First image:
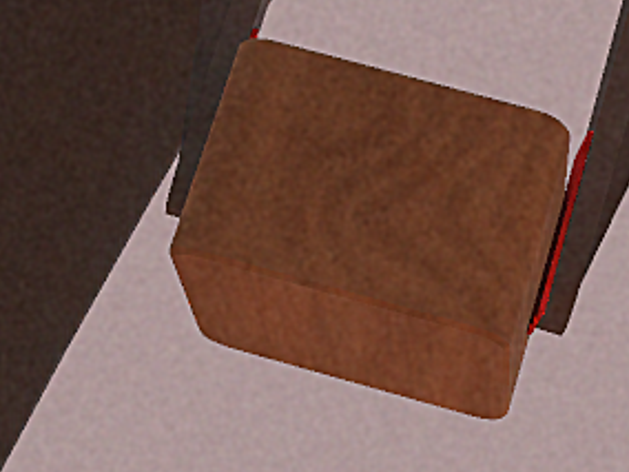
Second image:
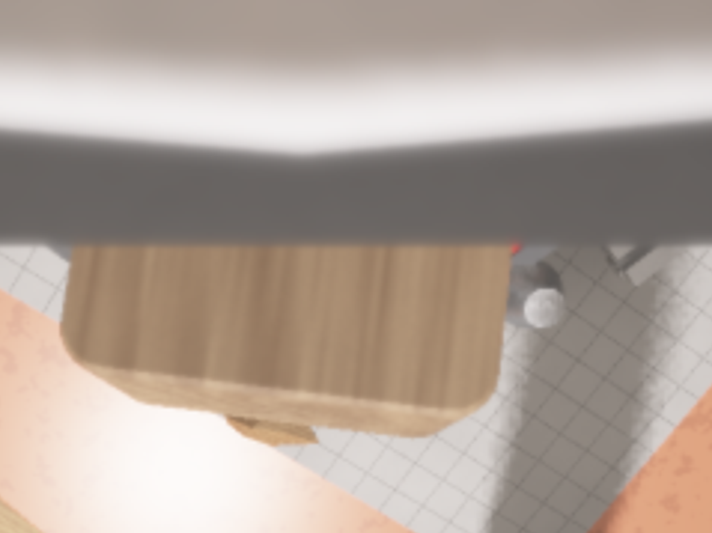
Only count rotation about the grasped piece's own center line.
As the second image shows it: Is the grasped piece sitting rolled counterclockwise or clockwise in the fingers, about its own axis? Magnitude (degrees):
7° clockwise
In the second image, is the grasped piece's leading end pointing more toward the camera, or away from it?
Away
